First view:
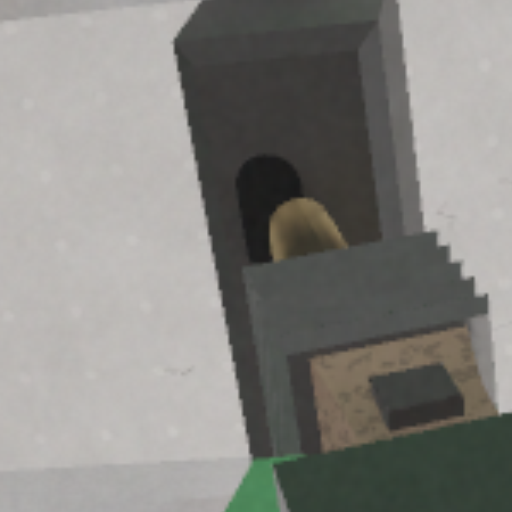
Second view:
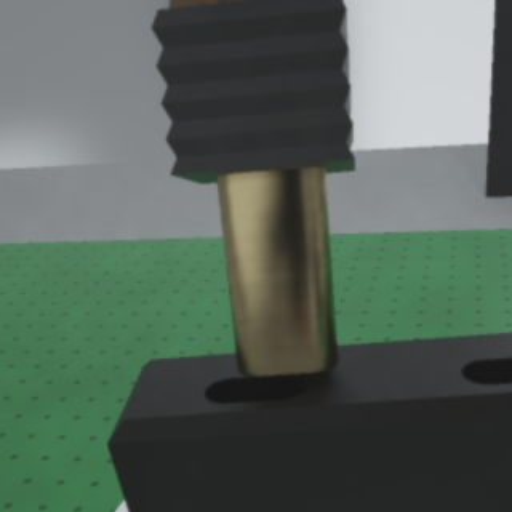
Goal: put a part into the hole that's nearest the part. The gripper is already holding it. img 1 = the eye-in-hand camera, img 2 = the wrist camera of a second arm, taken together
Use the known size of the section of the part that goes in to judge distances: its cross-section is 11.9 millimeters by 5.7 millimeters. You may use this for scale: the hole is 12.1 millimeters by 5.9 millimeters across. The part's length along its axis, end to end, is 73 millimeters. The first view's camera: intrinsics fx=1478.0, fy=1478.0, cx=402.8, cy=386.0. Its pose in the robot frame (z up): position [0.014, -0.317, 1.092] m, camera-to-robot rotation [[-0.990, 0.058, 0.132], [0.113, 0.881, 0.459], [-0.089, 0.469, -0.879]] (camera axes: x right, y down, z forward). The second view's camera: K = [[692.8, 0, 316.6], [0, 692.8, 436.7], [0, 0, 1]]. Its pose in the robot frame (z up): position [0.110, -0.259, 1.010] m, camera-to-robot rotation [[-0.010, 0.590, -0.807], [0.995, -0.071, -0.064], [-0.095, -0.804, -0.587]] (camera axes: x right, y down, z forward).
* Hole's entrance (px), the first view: [273, 218]
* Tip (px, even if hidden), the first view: [303, 258]
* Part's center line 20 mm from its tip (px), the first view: [351, 348]
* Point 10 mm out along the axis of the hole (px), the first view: [258, 261]
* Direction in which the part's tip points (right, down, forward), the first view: [-0.25, -0.43, 0.87]
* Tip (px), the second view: [288, 369]
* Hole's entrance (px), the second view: [256, 388]
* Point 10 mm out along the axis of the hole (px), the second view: [243, 307]
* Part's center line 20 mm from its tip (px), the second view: [272, 188]
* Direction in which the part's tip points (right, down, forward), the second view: [0.08, 0.96, 0.29]
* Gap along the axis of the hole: 1.0 mm
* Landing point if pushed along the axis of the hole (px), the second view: [289, 376]
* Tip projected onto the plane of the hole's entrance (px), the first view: [304, 253]

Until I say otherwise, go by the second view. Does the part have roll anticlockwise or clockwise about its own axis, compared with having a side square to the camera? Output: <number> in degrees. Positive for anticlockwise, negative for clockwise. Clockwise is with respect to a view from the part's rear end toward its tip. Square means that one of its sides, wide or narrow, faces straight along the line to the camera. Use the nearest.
-6

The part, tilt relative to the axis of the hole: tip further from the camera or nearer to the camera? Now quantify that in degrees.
17° nearer

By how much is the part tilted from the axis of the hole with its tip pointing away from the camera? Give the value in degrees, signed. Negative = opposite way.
-17

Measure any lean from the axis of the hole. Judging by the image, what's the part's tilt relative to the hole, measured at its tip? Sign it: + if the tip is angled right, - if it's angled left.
-3°

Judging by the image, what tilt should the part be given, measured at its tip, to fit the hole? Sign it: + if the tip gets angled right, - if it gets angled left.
3°

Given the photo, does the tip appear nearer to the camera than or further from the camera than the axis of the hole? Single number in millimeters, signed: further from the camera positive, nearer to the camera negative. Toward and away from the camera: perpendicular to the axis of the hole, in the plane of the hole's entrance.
1.8

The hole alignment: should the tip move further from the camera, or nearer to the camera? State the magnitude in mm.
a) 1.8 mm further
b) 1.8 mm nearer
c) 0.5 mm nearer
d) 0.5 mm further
b

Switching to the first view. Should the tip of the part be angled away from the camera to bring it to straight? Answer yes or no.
no
